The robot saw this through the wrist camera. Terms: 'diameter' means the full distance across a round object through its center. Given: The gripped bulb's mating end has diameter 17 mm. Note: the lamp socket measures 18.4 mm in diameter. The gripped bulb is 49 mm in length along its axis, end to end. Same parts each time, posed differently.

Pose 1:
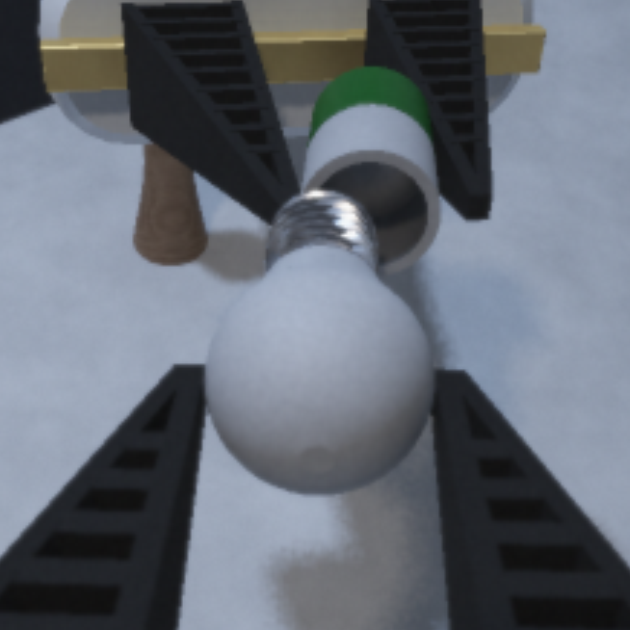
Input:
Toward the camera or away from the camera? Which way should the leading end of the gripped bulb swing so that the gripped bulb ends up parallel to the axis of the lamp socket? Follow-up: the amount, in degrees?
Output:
Away, 1°
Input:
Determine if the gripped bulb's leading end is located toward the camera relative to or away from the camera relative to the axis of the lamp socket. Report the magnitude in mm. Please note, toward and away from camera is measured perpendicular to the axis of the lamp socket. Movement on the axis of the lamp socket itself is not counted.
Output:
Away, 1.6 mm
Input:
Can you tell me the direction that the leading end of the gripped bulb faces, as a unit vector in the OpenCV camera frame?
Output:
[0.03, -0.62, 0.78]

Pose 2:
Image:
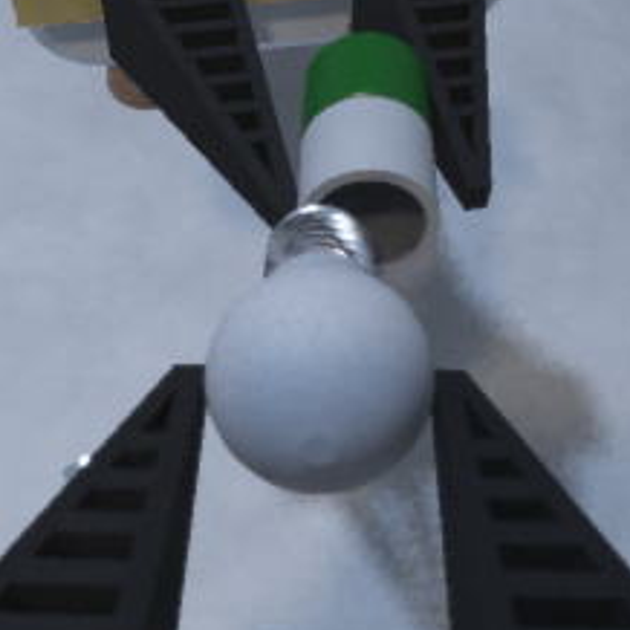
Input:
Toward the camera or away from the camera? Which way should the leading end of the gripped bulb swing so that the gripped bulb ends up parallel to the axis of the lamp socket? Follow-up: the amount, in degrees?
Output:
Toward, 18°
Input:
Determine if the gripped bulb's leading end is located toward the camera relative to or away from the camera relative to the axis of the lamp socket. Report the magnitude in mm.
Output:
Away, 2.4 mm
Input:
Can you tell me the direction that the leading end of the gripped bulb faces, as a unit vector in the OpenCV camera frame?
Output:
[0.02, -0.56, 0.83]

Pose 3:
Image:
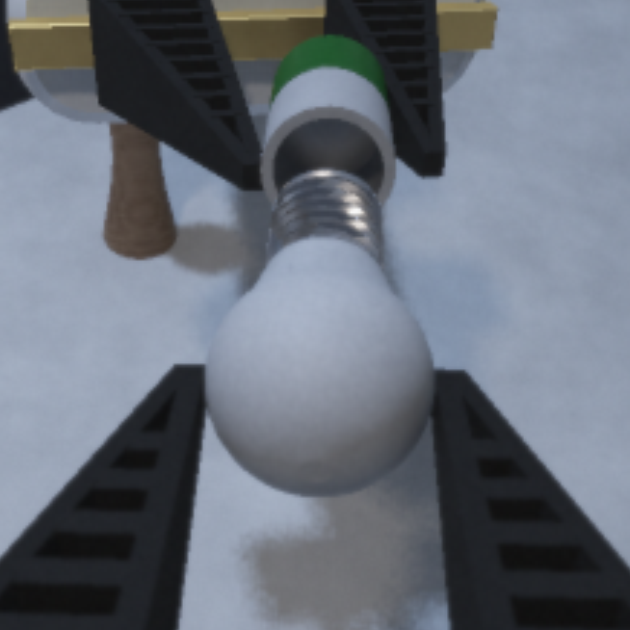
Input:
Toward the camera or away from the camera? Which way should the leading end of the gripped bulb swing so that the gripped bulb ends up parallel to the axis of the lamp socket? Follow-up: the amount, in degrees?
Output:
Away, 9°
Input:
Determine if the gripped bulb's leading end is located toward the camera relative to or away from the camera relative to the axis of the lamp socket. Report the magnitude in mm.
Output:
0.0 mm
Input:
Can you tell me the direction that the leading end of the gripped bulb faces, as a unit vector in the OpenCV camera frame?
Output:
[0.05, -0.71, 0.70]
